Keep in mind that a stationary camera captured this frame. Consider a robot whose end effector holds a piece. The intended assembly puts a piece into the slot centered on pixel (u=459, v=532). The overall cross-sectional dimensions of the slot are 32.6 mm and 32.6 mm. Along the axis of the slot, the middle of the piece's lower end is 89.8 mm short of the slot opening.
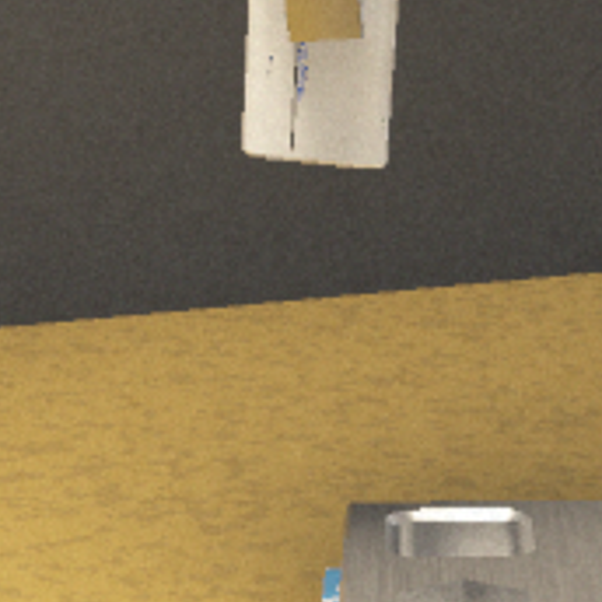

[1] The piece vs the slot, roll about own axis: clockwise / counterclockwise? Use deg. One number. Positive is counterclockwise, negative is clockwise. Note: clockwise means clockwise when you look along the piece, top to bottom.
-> 0
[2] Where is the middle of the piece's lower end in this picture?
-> [315, 152]
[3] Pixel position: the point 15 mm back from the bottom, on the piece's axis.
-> [320, 82]
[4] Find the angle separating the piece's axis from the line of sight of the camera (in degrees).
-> 81
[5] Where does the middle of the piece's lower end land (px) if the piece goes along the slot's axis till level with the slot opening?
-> [329, 533]
